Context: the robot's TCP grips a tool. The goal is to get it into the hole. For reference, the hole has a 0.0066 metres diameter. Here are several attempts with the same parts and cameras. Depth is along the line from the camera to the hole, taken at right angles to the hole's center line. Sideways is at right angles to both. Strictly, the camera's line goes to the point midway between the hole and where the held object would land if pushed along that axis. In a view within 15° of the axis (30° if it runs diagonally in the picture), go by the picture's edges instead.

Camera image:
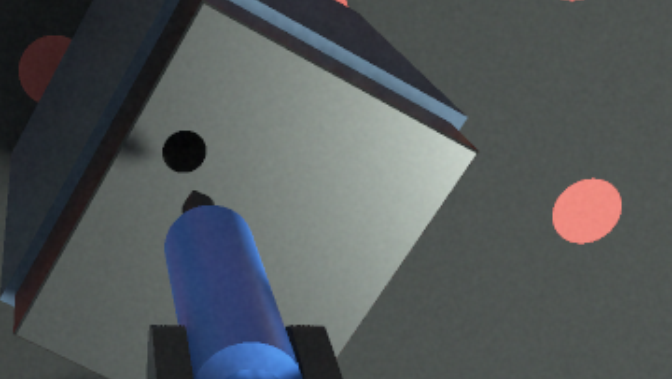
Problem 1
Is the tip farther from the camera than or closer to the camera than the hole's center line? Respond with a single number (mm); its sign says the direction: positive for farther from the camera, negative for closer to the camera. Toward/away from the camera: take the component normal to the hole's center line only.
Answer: 3.2
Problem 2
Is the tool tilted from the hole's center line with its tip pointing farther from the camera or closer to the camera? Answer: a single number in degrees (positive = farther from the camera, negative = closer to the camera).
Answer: -1
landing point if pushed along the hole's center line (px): [187, 171]
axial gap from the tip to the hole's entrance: 9.4 mm

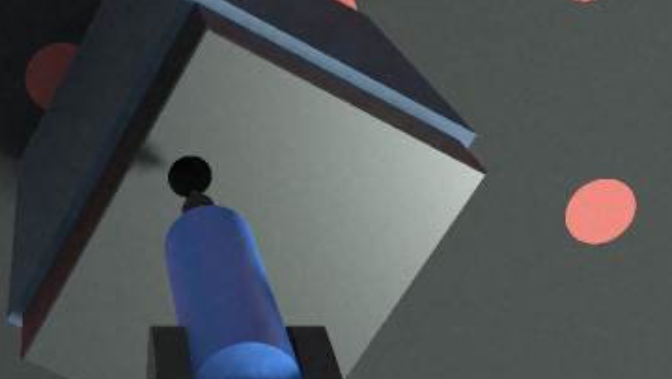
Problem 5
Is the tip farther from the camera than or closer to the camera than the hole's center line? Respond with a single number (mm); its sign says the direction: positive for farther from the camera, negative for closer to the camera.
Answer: 0.0
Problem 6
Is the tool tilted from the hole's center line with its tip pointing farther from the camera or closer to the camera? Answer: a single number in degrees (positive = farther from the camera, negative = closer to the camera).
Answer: 0
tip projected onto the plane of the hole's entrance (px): [189, 176]
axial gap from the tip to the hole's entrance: 6.6 mm

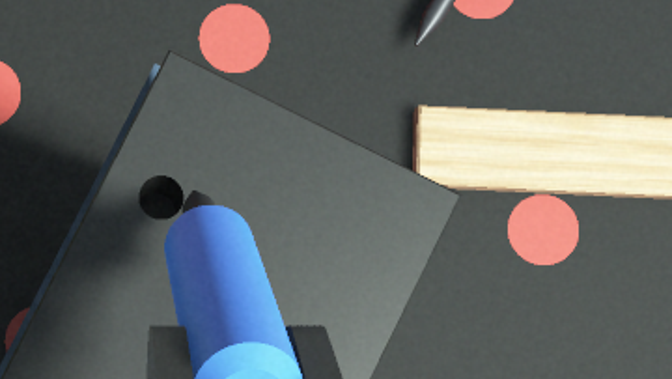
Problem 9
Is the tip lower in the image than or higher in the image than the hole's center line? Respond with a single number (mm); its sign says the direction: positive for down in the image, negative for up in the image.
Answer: 0.0
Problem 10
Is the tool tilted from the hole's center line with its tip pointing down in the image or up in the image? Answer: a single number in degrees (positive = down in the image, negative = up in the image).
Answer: -31
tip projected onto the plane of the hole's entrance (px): [191, 197]
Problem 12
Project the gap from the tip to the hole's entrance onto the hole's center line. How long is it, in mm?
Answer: Can't tell exactly when looking along the axis: about 0 to 12 mm. A side view would help.

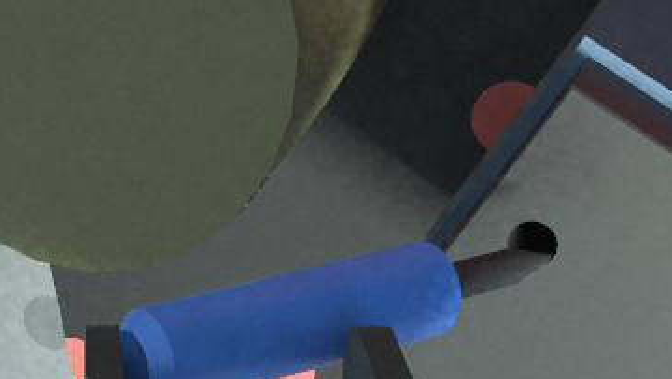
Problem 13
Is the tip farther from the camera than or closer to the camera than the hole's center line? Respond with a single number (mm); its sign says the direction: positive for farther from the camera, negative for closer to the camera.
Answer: -4.0
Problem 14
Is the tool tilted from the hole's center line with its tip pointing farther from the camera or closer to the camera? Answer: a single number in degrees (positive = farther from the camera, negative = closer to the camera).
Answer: -10
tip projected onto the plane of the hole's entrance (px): [563, 226]
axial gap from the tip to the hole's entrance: 11.6 mm

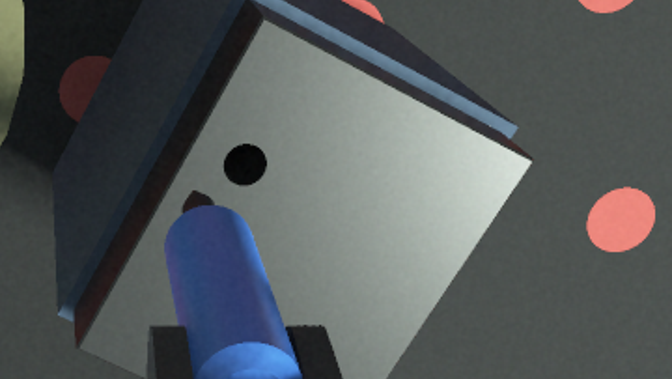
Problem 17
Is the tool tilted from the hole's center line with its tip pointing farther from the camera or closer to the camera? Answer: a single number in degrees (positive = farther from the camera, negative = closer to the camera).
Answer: -2
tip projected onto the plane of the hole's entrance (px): [185, 168]
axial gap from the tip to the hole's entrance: 11.8 mm

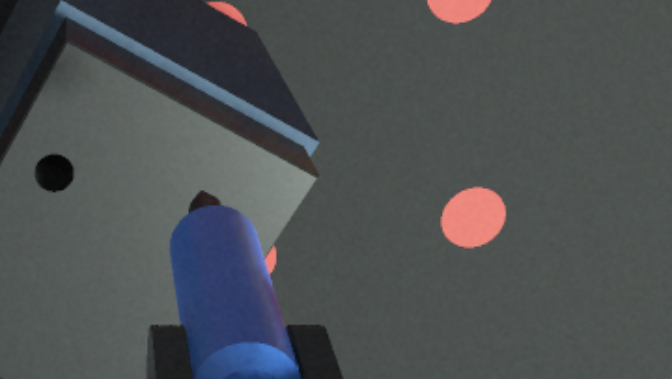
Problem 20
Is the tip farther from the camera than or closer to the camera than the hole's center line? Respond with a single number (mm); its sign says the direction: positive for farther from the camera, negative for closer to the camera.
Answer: -4.1
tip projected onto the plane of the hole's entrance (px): [183, 130]
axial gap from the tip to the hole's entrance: 29.6 mm

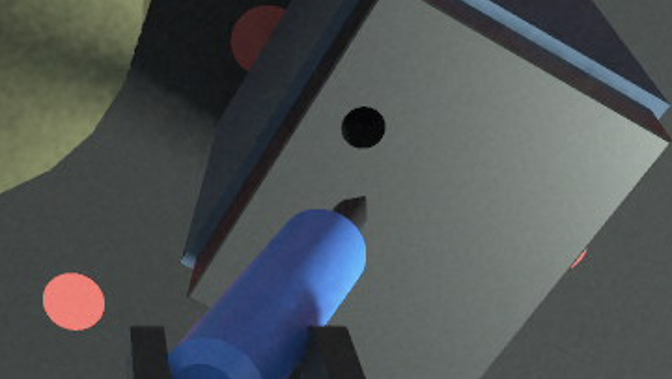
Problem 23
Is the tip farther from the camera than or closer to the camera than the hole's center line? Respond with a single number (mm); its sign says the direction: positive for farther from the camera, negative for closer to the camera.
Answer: 4.1
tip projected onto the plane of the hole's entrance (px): [362, 154]
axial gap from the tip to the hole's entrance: 19.4 mm

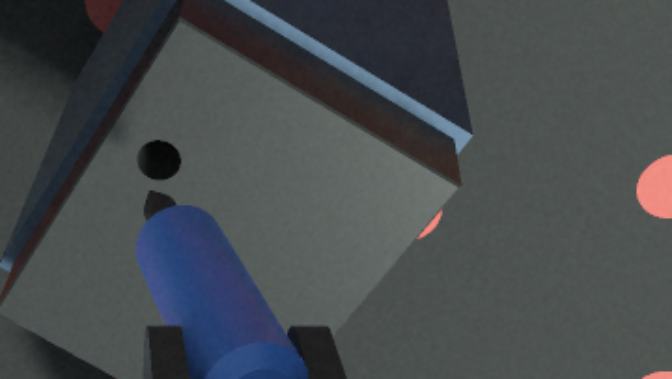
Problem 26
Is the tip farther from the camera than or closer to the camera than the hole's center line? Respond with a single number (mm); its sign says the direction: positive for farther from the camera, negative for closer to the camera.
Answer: 0.0
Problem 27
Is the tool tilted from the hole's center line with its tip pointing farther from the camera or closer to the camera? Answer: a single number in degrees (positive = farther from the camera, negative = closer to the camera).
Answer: 11
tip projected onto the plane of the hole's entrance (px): [158, 160]
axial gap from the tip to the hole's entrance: 10.4 mm
